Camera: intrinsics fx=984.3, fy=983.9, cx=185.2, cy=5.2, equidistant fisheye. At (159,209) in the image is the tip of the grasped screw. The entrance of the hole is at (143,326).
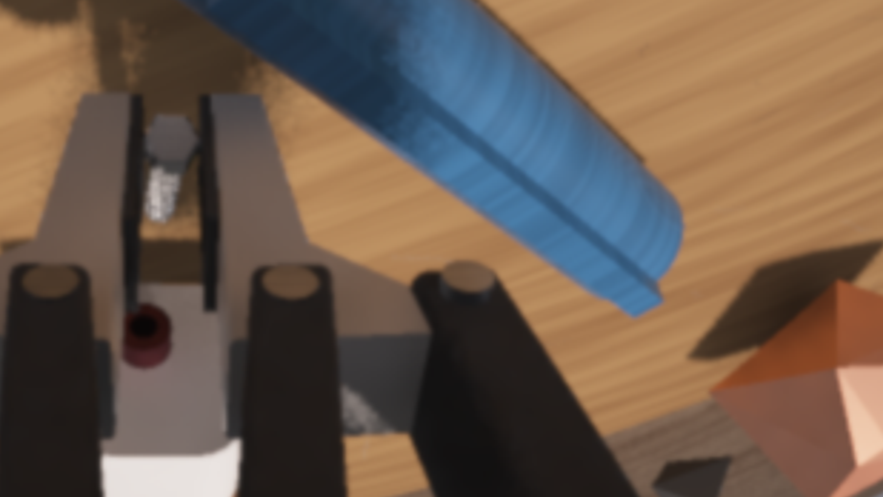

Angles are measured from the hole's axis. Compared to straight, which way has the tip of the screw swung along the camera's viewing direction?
Away from the camera
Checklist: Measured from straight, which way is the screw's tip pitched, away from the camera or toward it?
The tip is pitched 20° away from the camera.
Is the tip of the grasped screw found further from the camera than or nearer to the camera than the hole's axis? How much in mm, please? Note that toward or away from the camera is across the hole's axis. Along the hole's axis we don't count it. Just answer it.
further, 1.5 mm
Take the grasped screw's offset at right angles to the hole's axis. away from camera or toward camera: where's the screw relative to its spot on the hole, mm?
away from camera, 1.5 mm
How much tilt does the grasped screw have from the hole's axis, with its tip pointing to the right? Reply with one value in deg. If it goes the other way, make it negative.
-3
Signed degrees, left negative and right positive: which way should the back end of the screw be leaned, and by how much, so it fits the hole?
-3°
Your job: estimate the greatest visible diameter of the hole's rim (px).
30 px
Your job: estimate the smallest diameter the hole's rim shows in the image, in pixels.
25 px
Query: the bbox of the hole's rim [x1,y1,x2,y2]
[128, 313, 158, 338]
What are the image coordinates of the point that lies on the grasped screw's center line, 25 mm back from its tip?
(170,144)
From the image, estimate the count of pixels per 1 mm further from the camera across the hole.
5.1
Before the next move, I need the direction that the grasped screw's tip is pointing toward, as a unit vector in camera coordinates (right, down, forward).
[-0.08, 0.50, 0.86]
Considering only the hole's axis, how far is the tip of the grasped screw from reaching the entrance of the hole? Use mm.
29.9 mm
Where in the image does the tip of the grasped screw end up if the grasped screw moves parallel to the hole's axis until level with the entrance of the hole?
(160,318)
